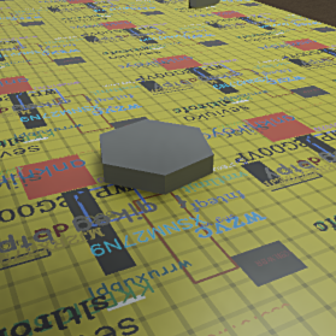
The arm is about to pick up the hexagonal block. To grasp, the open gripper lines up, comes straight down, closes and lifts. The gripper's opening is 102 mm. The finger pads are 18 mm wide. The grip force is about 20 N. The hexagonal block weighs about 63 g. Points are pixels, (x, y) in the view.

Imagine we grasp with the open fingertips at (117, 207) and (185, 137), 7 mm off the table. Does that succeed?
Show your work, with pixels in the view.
Way in: a finger hits the hexagonal block at (196, 130).
Answer: No.
